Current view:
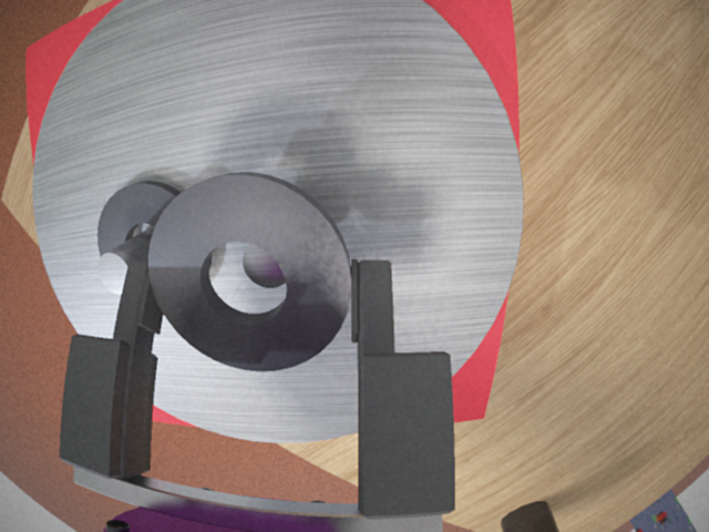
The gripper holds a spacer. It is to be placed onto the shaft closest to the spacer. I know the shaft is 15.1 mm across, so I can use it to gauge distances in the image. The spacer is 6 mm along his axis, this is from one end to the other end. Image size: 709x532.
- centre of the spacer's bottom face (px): x=248, y=275
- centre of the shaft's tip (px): x=267, y=264
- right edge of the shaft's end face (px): x=293, y=264
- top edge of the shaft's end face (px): x=265, y=238
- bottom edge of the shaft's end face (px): x=270, y=288
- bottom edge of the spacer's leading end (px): x=261, y=358
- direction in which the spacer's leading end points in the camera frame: [0.00, -0.37, 0.93]
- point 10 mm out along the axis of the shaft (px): x=258, y=278
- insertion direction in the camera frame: [0.00, -0.37, 0.93]
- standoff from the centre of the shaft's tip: 0.95 cm
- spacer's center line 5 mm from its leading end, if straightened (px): x=242, y=283
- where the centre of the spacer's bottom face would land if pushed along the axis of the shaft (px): x=257, y=262
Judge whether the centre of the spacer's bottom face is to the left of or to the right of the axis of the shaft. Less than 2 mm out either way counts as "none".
left
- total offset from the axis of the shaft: 0.29 cm
